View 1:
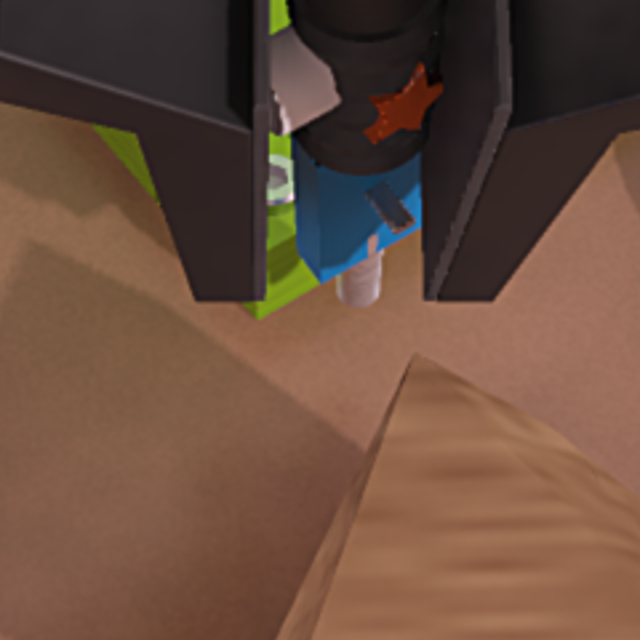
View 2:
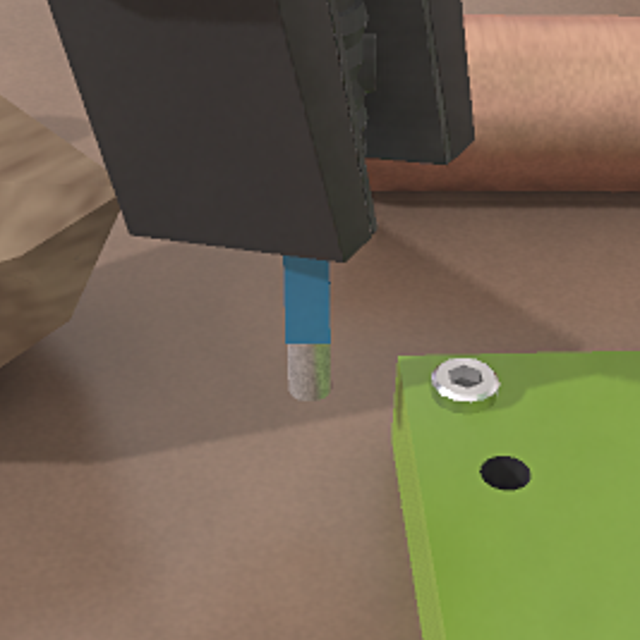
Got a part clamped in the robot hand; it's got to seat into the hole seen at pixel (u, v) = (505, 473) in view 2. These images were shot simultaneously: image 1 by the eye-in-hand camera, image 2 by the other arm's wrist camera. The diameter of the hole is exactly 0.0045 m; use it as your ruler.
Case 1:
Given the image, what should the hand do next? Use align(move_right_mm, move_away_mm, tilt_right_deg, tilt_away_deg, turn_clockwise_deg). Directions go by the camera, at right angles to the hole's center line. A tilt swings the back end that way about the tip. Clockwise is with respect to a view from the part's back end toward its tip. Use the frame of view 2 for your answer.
align(17.9, -8.5, 3, -6, 0)
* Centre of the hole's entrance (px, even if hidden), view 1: [349, 125]
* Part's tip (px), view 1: [358, 290]
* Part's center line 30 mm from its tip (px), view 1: [364, 55]
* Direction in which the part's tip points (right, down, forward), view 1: [0.07, 0.32, 0.94]
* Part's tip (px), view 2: [310, 390]
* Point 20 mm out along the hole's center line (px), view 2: [532, 287]
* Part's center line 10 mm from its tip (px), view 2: [308, 295]
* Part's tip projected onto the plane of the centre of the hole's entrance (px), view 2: [309, 392]
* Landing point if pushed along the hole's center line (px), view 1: [358, 292]
